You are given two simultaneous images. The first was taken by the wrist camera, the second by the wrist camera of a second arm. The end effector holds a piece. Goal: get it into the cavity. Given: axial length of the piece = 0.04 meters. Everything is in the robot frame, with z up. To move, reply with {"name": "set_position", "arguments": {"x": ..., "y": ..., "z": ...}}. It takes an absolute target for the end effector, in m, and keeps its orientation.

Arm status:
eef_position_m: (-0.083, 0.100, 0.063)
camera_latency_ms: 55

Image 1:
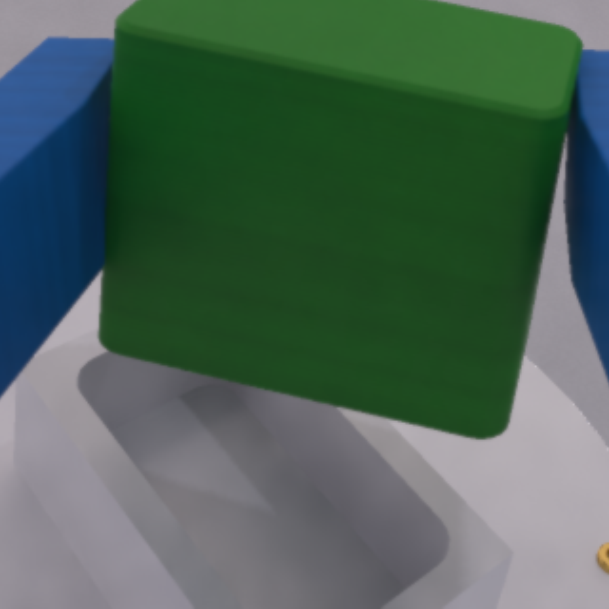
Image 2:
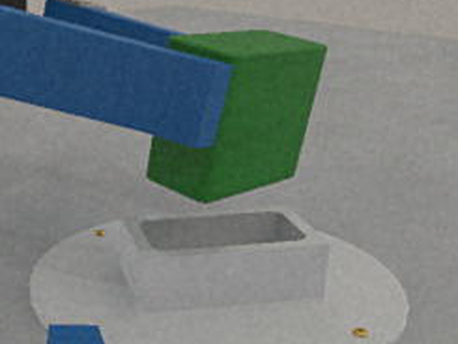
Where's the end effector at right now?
(-0.083, 0.100, 0.063)
